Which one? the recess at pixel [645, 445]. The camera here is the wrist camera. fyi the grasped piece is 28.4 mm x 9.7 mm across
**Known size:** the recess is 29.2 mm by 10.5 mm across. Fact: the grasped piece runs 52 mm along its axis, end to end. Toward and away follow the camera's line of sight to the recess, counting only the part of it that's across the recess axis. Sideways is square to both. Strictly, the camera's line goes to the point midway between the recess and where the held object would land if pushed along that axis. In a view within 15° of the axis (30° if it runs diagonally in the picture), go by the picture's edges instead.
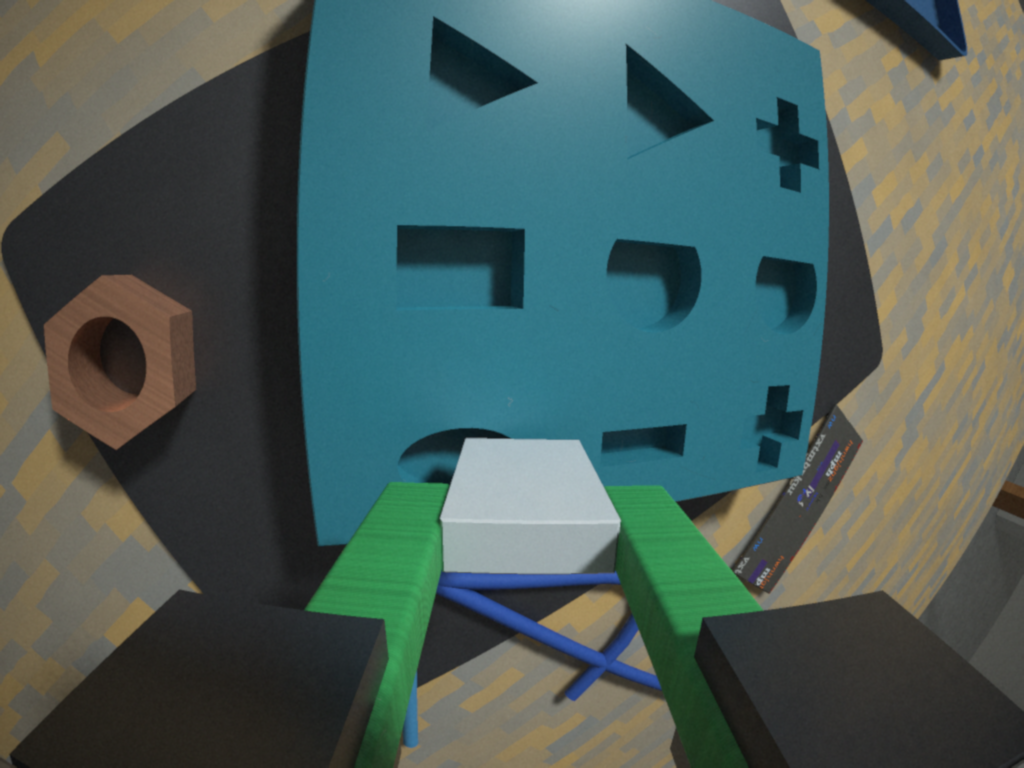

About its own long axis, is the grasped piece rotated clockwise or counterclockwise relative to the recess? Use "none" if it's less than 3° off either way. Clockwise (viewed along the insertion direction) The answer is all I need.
none
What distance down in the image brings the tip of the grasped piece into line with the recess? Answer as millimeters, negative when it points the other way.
-22
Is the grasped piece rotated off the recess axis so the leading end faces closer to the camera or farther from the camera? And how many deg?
farther, 16°
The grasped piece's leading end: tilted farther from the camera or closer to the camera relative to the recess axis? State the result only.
farther
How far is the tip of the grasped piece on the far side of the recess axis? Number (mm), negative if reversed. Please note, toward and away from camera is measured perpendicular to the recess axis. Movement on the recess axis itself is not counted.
-33
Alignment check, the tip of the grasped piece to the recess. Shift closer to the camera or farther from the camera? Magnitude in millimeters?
farther, 33 mm
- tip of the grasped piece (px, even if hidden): (522, 457)
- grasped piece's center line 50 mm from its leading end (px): (529, 544)
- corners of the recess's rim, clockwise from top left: (602, 431), (686, 423), (683, 456), (599, 467)
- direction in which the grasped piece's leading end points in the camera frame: [0.00, -0.16, 0.99]
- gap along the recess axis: 5 mm
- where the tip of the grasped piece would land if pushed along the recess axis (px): (516, 451)
